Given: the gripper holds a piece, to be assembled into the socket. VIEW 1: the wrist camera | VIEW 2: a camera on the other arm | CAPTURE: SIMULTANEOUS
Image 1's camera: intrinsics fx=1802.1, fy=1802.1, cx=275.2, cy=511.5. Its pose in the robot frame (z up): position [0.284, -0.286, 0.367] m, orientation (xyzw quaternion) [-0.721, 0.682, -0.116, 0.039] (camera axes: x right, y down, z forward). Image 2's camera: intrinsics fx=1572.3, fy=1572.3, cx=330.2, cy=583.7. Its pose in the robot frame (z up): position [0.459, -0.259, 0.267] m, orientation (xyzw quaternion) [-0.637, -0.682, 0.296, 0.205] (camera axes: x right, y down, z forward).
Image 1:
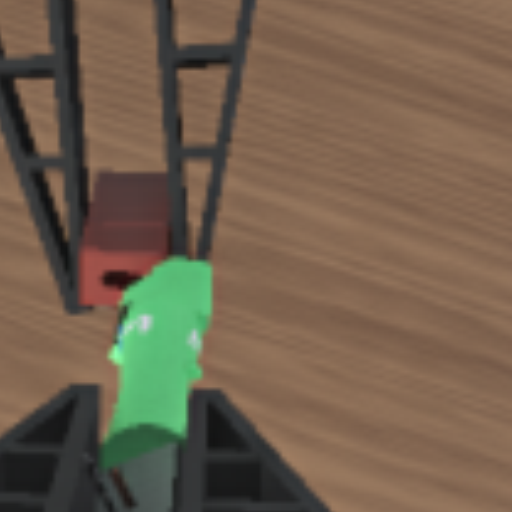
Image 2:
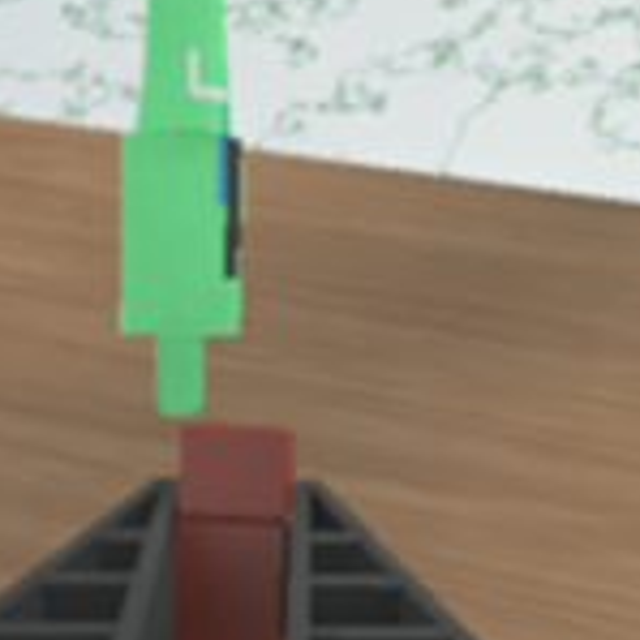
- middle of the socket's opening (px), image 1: (122, 280)
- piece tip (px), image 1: (169, 265)
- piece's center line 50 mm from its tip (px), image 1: (148, 437)
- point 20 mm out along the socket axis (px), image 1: (109, 361)
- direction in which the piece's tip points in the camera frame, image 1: [-0.02, -0.43, 0.90]
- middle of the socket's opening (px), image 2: (240, 425)
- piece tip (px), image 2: (179, 414)
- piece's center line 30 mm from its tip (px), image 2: (185, 65)
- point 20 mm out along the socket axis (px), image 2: (251, 203)
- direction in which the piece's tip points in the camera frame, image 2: [-0.03, 0.98, 0.19]
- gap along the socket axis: 0.7 mm
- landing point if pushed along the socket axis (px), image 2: (179, 421)
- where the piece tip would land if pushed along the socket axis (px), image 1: (169, 263)
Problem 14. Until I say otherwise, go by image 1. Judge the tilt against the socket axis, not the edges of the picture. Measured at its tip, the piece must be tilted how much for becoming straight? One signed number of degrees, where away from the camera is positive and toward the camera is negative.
-7.0°
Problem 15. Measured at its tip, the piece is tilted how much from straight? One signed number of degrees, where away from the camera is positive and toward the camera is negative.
+7.0°
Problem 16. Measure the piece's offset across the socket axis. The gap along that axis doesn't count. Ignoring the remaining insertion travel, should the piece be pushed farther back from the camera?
Yes.
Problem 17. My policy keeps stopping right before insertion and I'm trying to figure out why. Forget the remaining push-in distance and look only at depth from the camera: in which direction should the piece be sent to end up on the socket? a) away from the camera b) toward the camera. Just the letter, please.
a
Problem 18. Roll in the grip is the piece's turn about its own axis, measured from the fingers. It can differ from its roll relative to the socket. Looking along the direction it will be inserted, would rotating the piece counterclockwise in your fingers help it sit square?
No
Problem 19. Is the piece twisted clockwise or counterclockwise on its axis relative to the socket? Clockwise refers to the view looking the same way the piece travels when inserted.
counterclockwise
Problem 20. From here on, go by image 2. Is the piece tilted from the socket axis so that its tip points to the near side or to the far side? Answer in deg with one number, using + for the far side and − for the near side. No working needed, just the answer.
6.8
